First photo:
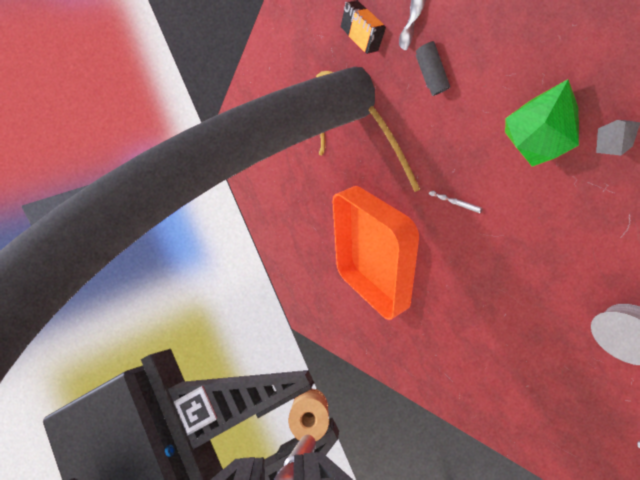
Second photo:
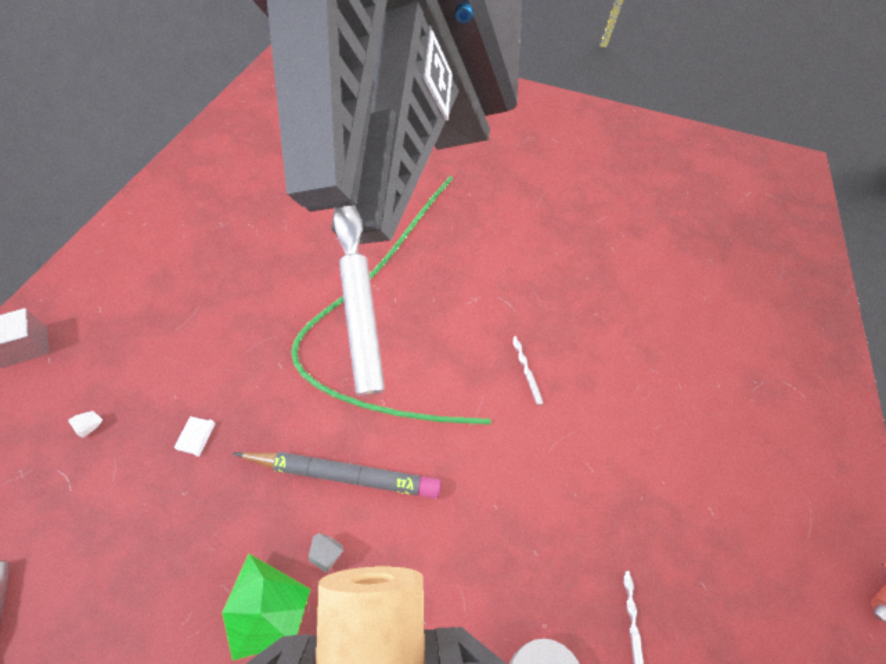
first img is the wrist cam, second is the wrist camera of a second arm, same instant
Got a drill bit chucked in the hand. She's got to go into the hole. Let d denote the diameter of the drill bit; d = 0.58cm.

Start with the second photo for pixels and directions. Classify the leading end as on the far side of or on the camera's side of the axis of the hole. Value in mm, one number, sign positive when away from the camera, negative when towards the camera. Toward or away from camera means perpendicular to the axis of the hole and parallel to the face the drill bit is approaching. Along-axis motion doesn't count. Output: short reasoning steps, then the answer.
The second photo: leading end at (370, 394), hole at (371, 578)
The first photo: leading end at (308, 443), hole at (308, 420)
Let g be the gap along the axis, d the offset away from the second photo's camera, and s the offset to the right in the second photo
s ≈ -0.4 mm
In the second photo it looks 32.1 mm out along the axis: 0.98 g + 0.22 d = 32.1
In the first photo it looks 1.1 mm across the axis (right is positive): 0.76 d + 0.66 s = 1.1
Solving: g = 32.4 mm, d = 1.8 mm
Answer: 1.8
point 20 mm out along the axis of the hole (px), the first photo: (306, 435)
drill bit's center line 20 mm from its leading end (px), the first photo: (298, 459)
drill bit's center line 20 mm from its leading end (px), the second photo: (358, 297)
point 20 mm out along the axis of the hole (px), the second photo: (372, 460)
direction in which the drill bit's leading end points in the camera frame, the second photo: [0.16, 0.97, -0.20]
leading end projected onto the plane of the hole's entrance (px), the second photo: (369, 576)
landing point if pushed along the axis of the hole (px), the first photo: (311, 416)
